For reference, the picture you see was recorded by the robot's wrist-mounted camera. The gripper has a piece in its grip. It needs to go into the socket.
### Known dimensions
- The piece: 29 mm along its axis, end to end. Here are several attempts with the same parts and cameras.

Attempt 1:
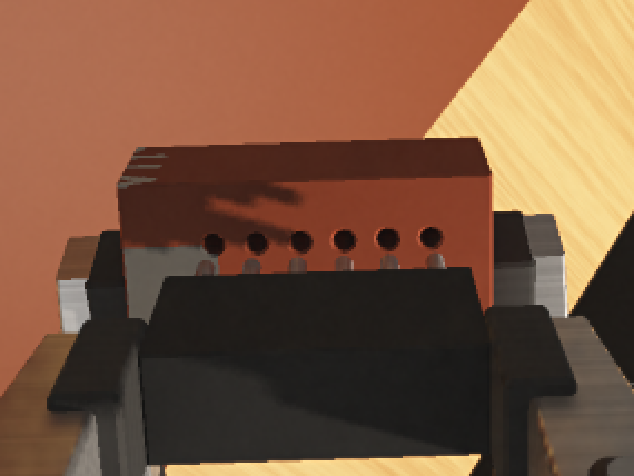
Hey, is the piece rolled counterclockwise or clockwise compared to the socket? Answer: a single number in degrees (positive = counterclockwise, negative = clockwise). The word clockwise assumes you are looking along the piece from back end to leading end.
0

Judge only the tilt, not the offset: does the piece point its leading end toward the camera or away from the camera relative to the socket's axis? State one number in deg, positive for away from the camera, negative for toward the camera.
0

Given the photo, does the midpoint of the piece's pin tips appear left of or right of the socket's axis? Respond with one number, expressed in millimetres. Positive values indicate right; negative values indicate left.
0.0
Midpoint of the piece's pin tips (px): [321, 286]

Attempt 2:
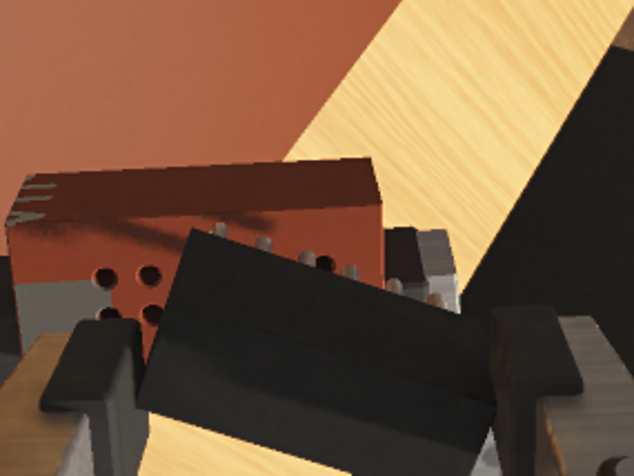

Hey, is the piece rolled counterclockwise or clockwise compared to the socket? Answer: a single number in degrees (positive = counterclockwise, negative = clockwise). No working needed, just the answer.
-21

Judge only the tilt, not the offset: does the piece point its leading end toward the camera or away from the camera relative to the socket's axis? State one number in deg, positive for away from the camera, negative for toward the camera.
3

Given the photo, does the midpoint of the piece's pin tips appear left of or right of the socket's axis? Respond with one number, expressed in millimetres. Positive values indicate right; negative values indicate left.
12.1
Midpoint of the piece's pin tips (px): [321, 286]

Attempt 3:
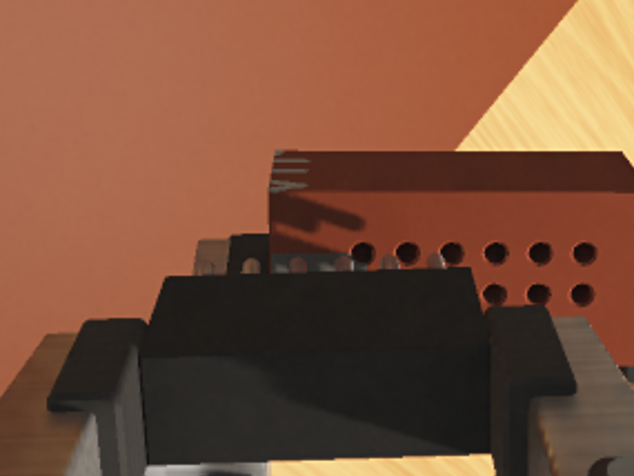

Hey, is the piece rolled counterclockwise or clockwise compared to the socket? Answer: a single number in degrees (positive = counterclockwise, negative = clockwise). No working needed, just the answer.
2

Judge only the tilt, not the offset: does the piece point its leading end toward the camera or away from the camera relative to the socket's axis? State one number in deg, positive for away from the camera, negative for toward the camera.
0

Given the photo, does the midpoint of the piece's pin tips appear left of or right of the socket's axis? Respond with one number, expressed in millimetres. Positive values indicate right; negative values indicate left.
-17.1
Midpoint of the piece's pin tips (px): [321, 286]

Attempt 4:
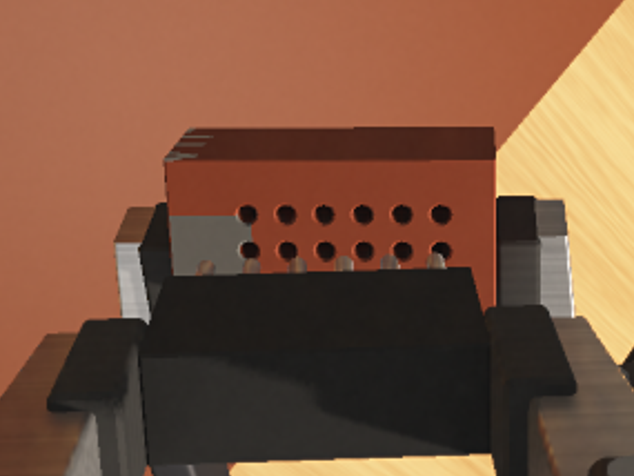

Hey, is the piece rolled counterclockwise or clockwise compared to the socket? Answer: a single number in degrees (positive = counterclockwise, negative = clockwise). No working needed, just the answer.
0

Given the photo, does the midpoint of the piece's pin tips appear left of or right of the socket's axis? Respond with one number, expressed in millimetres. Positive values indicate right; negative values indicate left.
-0.8
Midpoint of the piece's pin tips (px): [321, 286]

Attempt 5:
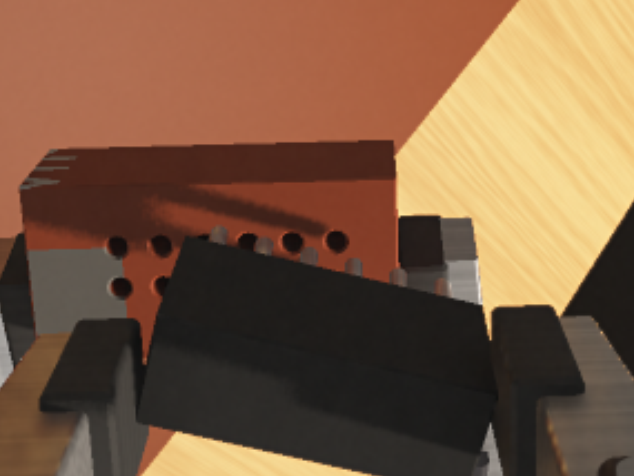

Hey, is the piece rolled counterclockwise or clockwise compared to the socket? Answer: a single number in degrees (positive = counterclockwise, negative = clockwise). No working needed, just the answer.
-16

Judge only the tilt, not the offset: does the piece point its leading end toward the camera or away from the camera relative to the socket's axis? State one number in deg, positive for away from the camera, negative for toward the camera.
-2

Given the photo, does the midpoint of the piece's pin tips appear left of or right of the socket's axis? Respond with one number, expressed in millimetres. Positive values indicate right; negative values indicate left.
11.4
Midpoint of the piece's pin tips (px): [326, 280]

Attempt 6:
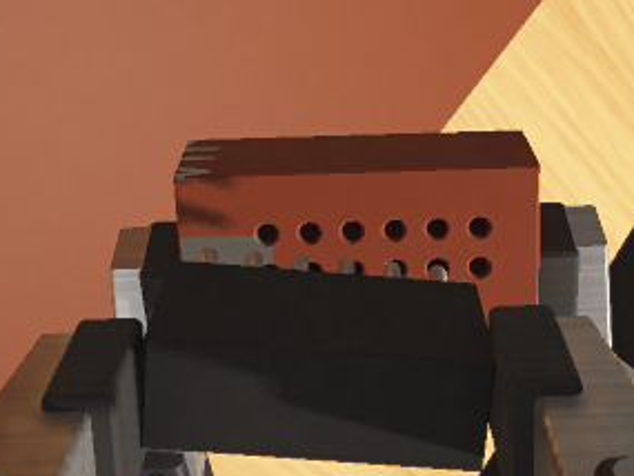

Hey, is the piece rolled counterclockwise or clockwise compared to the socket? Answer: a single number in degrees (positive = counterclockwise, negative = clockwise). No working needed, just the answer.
-7

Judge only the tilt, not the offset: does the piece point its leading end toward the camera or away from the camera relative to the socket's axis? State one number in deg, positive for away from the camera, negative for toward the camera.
0

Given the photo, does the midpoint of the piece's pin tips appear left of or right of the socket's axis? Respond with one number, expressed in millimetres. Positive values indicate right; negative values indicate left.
-6.1
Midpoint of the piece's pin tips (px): [321, 286]

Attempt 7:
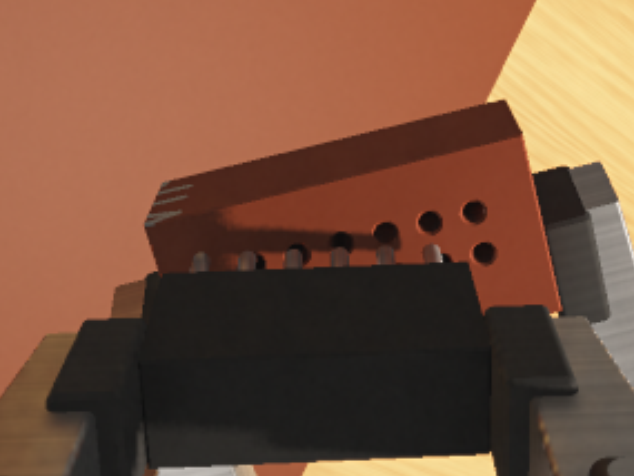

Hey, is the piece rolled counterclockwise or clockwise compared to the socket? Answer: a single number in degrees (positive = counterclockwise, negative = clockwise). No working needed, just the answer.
-12

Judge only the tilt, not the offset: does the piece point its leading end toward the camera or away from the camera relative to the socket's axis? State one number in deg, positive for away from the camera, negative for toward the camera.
-3

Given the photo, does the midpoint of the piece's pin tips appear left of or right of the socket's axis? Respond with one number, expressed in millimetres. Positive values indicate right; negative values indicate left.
-5.7
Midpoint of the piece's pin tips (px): [317, 277]
